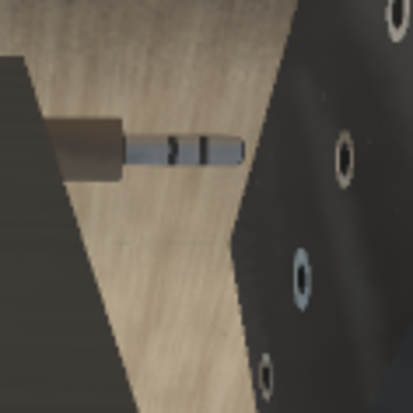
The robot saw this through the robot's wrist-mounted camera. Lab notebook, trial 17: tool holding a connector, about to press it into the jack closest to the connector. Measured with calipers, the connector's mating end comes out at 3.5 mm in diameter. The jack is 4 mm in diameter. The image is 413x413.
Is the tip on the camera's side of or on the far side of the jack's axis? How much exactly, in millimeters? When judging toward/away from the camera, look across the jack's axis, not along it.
Far side, 1.6 mm
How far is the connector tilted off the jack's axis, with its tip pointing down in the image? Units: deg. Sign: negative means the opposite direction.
0
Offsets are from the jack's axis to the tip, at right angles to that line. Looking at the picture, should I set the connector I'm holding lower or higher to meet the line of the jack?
lower
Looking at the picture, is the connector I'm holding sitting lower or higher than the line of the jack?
higher
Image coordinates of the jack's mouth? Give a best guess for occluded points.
(344, 159)
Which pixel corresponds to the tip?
(242, 151)
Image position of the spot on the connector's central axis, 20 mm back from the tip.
(66, 149)
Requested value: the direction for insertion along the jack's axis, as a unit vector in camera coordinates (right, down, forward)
[1.00, 0.02, 0.06]
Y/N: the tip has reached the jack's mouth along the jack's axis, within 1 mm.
No
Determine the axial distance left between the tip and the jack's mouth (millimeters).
11.3 mm
